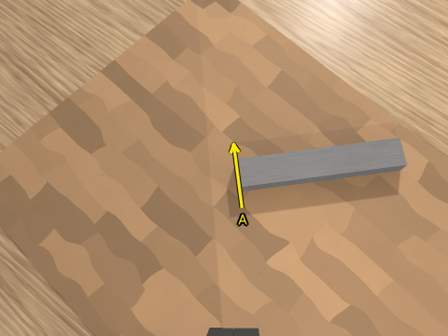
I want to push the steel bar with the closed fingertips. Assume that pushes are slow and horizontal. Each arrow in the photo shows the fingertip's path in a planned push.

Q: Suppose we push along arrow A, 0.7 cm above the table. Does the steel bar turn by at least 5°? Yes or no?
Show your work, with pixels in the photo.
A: The push goes from [241, 207] to [233, 144].
In the photo, it goes mostly up.
The center of mass is at [318, 164].
The push's line passes left of the center of mass.
Pushing up, left of the center of mass, turns it clockwise.
Answer: Yes
